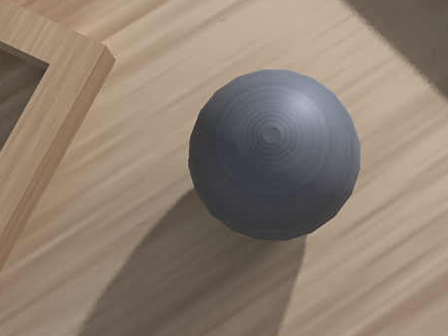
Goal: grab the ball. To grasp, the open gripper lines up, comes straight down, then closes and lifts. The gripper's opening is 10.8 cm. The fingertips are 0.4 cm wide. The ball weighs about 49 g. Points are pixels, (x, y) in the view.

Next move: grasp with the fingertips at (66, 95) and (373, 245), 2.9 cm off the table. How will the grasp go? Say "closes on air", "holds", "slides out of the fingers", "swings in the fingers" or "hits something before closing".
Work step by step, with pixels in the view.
Way in: clear.
The fingers overlap it by 2.3 cm from their tips.
Width at the pads: 5.2 cm
Once gripped, the pads press on it about 10° from head-on.
Weight: about 49 g
Center of mass: (274, 155), 1.2 cm horizontally from the middle of where it's gripped
The pads can hold that.
Answer: holds
